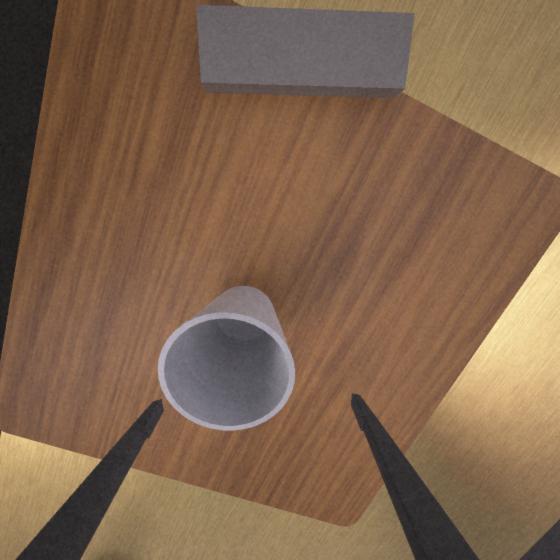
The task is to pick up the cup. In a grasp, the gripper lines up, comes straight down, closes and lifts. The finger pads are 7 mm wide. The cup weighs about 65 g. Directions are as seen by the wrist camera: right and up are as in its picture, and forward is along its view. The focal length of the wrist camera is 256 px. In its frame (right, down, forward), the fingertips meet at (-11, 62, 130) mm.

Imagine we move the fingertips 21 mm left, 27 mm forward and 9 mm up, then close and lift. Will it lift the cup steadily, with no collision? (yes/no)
yes

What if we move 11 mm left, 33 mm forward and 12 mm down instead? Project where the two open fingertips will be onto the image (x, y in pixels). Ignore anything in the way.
(169, 399) and (319, 394)

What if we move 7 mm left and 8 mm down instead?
(148, 421) and (336, 414)
